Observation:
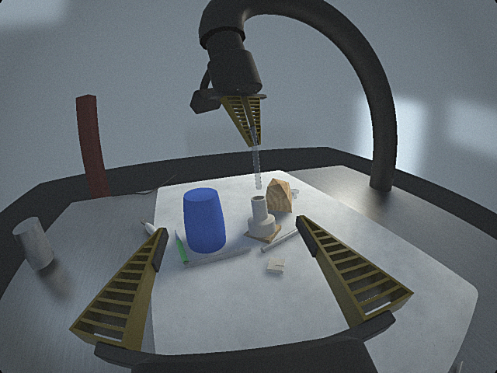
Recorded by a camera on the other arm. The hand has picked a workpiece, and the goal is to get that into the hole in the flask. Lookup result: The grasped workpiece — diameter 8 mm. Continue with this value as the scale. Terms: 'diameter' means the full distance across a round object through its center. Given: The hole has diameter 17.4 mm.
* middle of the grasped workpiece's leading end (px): (259, 188)
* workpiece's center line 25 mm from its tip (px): (257, 171)
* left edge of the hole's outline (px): (252, 198)
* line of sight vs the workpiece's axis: 73°
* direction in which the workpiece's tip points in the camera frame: [0.11, 0.96, 0.27]
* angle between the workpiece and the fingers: 12°
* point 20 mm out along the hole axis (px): (256, 184)
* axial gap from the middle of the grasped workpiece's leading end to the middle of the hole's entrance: 11.9 mm
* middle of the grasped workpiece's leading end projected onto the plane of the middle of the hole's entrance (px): (260, 196)

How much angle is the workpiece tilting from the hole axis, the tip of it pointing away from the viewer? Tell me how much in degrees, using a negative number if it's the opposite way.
-1

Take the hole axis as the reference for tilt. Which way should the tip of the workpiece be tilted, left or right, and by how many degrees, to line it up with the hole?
Right, 2 degrees

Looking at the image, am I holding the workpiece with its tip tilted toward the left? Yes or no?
Yes

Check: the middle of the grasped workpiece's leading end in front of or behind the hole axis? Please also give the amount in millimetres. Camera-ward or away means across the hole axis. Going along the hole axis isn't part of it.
Hard to tell from this view: probably between 3.0 mm in front and 14.0 mm behind. I'd look again from closer, or from another side.
